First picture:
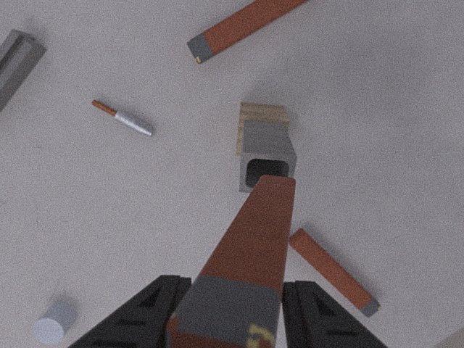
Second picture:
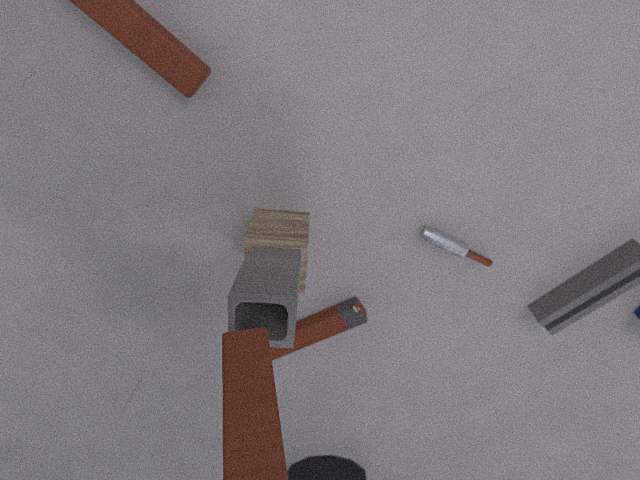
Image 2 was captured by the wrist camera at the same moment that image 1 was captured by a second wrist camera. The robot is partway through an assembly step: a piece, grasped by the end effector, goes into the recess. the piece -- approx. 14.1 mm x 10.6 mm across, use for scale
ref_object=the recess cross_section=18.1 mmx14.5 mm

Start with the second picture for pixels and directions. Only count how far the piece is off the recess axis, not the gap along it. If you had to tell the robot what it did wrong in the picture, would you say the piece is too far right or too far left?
I'd say it's too far left.
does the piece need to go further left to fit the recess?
no
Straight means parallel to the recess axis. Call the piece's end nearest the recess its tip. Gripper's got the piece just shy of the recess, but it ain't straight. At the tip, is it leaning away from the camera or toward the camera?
Toward
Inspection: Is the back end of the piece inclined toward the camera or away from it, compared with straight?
The back end is inclined 10° away from the camera.
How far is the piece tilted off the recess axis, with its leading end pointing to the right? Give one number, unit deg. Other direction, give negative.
-15
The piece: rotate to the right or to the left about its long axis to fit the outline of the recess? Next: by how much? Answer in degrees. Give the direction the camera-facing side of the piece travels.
Right, 4°
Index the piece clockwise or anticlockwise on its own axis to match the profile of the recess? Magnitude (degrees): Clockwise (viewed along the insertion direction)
Clockwise, 4°
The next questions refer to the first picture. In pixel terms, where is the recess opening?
(267, 175)
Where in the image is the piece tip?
(277, 188)
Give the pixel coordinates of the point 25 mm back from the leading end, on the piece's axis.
(270, 208)
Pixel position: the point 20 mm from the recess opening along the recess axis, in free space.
(270, 199)
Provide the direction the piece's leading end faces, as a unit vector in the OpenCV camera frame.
[0.24, -0.22, 0.95]
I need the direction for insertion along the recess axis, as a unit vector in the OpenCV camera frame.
[0.04, -0.45, 0.89]
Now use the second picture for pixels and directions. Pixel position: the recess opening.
(261, 322)
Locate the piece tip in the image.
(245, 339)
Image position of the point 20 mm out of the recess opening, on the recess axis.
(252, 357)
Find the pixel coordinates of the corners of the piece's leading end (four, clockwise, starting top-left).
(224, 332), (264, 327), (265, 346), (227, 351)
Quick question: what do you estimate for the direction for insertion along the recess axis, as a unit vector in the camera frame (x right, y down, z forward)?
[0.00, -0.33, 0.94]
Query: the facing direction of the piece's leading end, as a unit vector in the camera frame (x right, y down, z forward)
[-0.20, -0.53, 0.83]
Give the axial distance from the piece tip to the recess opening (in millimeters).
11 mm
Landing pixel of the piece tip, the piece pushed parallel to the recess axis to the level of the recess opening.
(251, 321)
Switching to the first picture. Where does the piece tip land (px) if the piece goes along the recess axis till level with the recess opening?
(275, 176)
